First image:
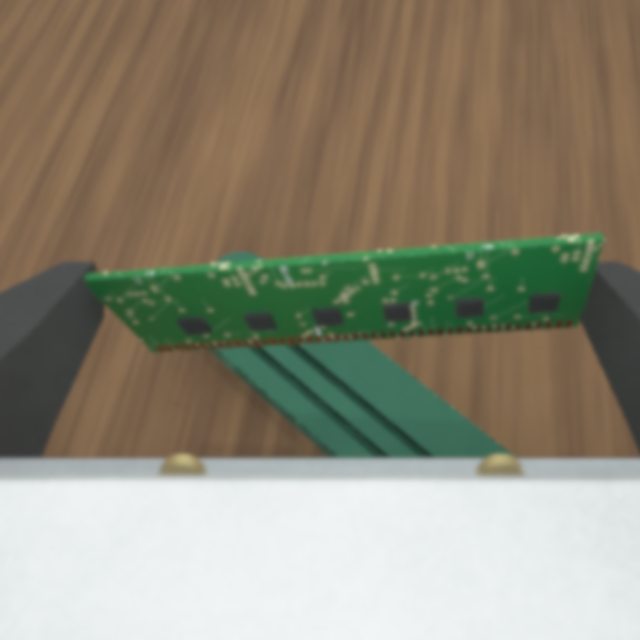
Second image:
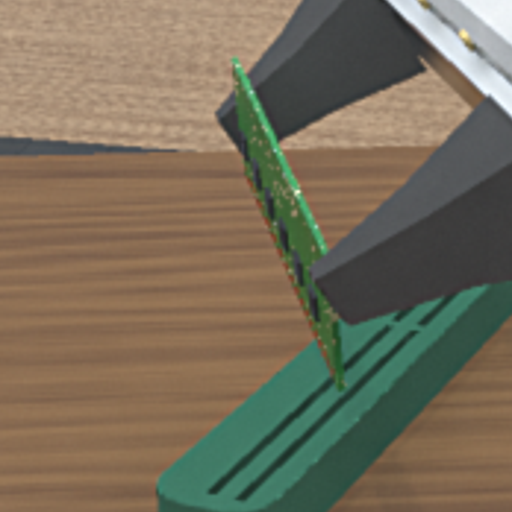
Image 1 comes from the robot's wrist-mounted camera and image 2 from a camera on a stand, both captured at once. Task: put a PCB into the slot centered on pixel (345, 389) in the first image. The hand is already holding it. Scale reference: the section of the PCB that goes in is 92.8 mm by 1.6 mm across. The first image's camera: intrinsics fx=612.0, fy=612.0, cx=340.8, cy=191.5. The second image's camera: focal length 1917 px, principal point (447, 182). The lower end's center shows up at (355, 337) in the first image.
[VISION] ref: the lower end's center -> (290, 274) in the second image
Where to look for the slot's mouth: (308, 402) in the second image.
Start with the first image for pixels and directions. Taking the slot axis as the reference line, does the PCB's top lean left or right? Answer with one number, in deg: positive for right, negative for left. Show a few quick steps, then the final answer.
Lower end at (355, 337)
30 mm back along its center line: (331, 266)
If it were straight, that would be at (358, 284)
The difference has a component of 27.2 px left
At about 5.63 px/mm, that's 27.2 / 5.63 = 4.8 mm
Its top leans asin(4.8 / 30) = 9° that way, so its lower end points right
=> -9
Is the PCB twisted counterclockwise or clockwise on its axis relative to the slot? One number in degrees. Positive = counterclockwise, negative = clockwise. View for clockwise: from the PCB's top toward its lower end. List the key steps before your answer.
Across its lower end, its midline runs from (163, 349) to (564, 325)
Matched to the slot, that would run from (221, 243) to (541, 469)
So it's rolled about 39° counterclockwise
=> 39
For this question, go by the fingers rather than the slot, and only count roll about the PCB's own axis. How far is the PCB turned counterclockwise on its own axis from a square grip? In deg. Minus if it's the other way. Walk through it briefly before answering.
Across its lower end, its midline runs from (163, 349) to (564, 325)
Square in the fingers, that would run from (162, 351) to (564, 323)
So it's rolled about 1° clockwise
=> -1
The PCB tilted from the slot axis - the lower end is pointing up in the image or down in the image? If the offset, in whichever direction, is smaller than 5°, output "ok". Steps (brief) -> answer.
Lower end at (355, 337)
30 mm back along its center line: (331, 266)
If it were straight, that would be at (358, 284)
The difference has a component of 19.4 px up in the image
At about 5.22 px/mm, that's 19.4 / 5.22 = 3.7 mm
Its top leans asin(3.7 / 30) = 7° that way, so its lower end points down in the image
=> Down
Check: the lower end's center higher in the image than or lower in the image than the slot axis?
Higher
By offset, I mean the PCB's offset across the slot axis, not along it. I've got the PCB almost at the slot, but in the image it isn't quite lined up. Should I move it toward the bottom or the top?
bottom
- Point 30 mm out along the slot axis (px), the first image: (346, 356)
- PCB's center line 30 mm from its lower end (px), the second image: (278, 160)
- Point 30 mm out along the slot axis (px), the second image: (308, 283)
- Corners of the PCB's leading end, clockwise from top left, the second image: (247, 180), (253, 179), (342, 384), (335, 386)
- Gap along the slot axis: 31.9 mm
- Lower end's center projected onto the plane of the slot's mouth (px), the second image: (291, 400)
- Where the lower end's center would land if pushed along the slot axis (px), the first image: (352, 375)
